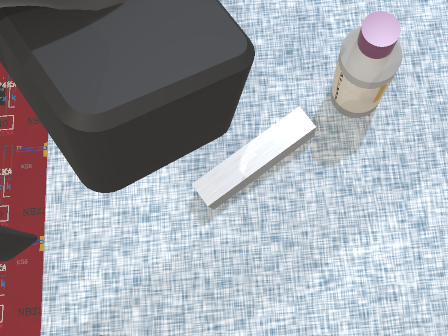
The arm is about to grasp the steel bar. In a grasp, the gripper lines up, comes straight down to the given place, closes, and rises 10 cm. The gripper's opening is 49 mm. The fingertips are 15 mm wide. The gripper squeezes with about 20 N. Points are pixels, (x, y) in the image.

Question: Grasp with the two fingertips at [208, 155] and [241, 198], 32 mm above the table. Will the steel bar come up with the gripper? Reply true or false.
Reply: false
